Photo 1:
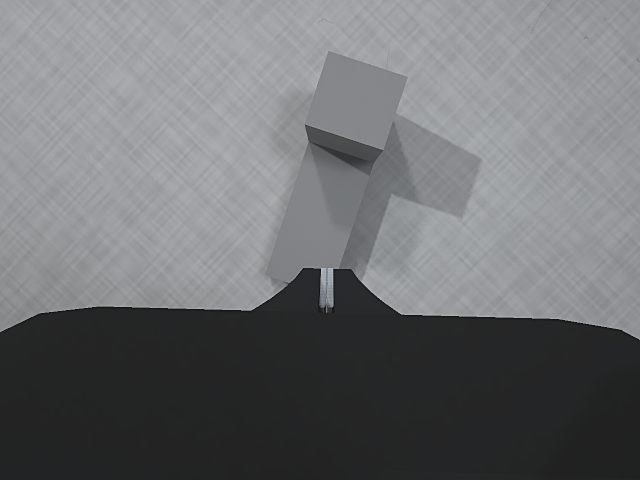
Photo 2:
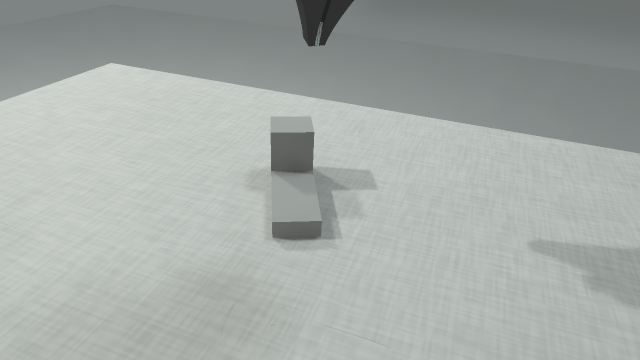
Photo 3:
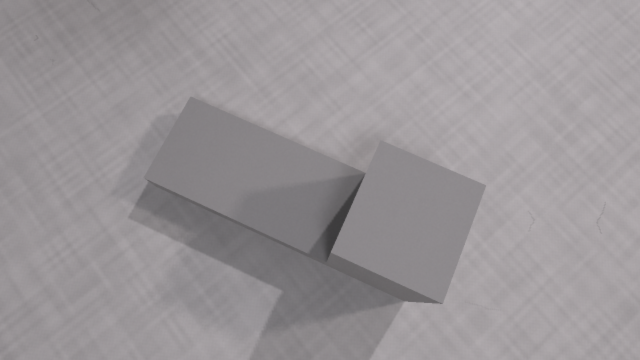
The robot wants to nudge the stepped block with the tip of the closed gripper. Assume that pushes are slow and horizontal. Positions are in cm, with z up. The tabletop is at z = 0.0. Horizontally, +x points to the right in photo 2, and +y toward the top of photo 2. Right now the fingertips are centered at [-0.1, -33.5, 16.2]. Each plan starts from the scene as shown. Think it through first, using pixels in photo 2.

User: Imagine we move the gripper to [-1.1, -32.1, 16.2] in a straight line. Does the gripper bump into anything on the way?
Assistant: Path of the gripper's tip: [313, 42] to [300, 37]
Height above the table: 16.2 cm to 16.2 cm
Nothing is in the way.
Answer: No

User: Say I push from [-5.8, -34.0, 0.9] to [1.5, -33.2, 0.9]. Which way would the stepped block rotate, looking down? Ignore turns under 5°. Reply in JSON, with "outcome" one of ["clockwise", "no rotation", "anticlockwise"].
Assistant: Center of mass: [292, 168]
Path: [245, 212] to [325, 210]
Looking along the push, its line passes 5.6 cm right of the center of mass.
Pushing on the right turns it counterclockwise.
Answer: {"outcome": "anticlockwise"}

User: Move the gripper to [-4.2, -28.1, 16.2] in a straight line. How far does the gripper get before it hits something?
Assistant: Path of the gripper's tip: [313, 42] to [266, 24]
Height above the table: 16.2 cm to 16.2 cm
Nothing is in the way.
Answer: All the way
